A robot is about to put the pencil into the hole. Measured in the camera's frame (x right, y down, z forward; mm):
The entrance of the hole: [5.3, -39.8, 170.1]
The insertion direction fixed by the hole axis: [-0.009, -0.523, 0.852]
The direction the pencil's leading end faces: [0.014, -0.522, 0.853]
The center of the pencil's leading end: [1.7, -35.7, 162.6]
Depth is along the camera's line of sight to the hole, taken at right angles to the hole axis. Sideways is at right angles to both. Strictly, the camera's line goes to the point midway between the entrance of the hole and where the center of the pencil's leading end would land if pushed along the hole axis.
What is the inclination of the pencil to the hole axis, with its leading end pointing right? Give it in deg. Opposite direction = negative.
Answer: 1.3

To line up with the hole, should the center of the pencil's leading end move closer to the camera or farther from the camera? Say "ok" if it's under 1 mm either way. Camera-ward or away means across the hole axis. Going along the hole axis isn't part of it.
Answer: ok

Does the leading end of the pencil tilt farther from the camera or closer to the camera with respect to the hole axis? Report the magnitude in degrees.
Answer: Farther, 0.2 degrees

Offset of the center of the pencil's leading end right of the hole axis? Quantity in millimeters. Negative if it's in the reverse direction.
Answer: -3.6
